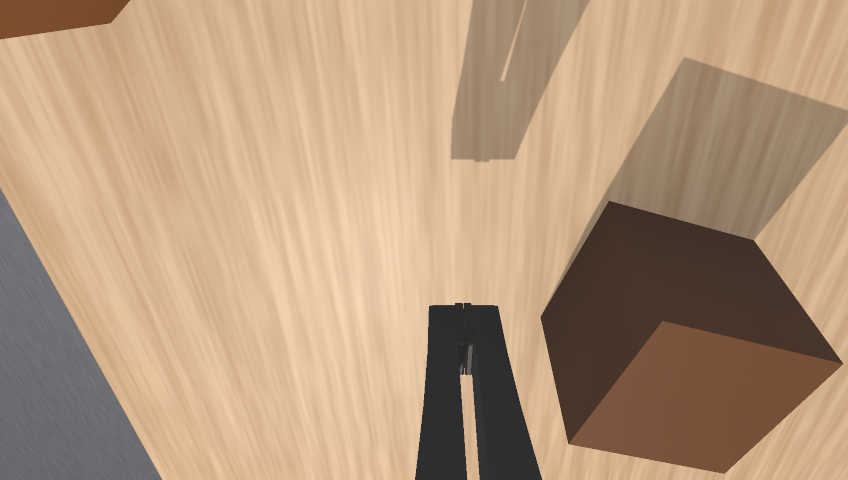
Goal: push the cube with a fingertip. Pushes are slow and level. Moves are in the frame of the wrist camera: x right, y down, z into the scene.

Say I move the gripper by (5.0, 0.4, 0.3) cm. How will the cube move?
It slides, and turns clockwise by about 10° (seen from above).

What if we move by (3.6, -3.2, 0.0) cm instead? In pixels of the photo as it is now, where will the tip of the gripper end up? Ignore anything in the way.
(601, 193)

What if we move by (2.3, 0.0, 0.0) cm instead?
(548, 317)

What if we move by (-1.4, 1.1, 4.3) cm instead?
(411, 333)
